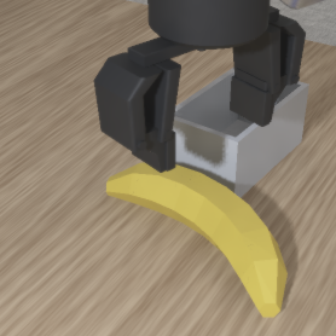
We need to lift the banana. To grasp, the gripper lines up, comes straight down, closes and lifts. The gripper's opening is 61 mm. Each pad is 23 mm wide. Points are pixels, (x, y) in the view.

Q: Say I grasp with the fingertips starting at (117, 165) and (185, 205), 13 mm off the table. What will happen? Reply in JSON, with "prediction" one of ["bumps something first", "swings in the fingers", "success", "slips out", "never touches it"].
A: {"prediction": "bumps something first"}
